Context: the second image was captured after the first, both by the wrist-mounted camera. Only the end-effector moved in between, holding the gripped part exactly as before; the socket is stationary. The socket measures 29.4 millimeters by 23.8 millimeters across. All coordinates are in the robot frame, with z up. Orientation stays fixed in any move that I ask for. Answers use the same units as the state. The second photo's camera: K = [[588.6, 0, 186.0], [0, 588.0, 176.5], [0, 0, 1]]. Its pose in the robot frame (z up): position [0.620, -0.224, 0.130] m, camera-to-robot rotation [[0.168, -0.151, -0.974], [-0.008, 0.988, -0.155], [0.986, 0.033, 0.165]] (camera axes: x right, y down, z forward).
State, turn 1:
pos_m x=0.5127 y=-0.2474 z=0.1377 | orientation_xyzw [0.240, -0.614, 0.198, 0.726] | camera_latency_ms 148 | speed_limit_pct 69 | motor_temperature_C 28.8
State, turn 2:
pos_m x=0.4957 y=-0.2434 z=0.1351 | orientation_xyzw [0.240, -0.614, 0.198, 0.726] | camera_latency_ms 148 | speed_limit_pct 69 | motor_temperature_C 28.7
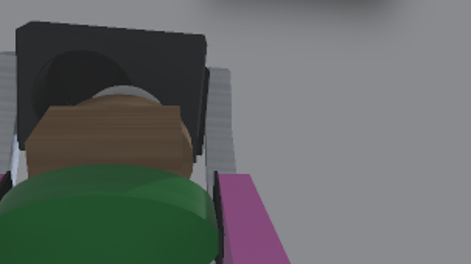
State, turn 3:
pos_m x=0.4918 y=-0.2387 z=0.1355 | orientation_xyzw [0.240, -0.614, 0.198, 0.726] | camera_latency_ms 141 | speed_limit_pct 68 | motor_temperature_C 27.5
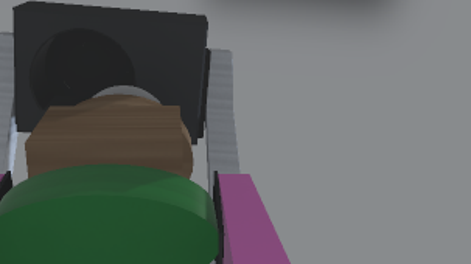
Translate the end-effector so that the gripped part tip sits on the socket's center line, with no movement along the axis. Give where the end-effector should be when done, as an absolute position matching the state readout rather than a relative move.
x=0.4963 y=-0.2496 z=0.1227
